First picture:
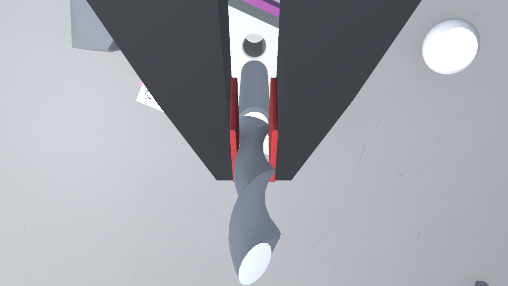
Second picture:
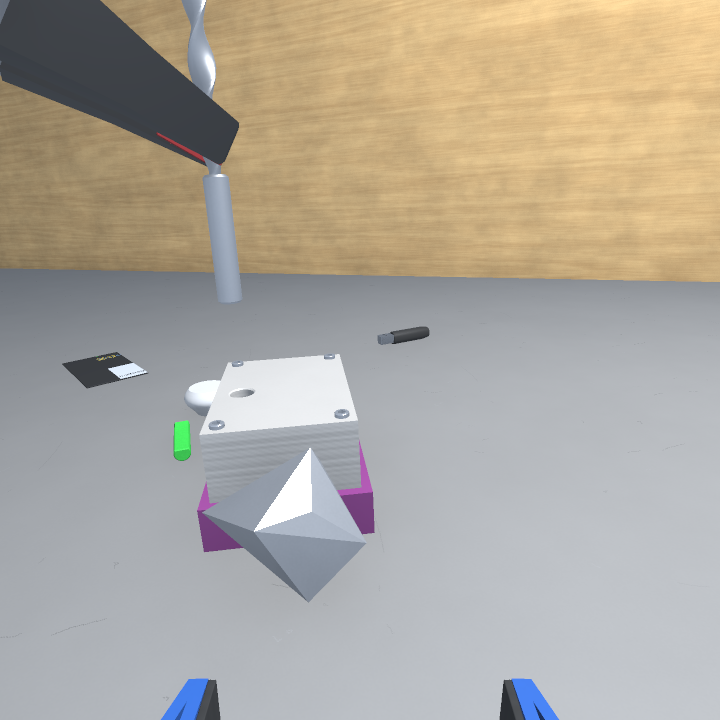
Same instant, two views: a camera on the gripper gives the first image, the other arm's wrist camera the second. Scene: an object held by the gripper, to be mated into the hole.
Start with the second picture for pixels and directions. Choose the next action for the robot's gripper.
It's lined up and straight, so guide it straight in.
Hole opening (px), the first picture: [254, 46]
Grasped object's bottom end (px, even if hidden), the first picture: [254, 72]
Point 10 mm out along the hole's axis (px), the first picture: [254, 51]
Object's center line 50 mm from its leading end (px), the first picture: [254, 125]
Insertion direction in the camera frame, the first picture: [0.00, -0.42, 0.91]
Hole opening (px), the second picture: [241, 392]
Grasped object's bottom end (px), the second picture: [230, 302]
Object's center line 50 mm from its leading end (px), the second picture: [214, 172]
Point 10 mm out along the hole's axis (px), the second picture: [239, 370]
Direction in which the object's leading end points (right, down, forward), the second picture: [0.04, 0.95, 0.31]
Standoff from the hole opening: 40 mm
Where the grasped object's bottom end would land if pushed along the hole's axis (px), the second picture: [241, 392]
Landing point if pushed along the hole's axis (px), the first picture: [254, 45]
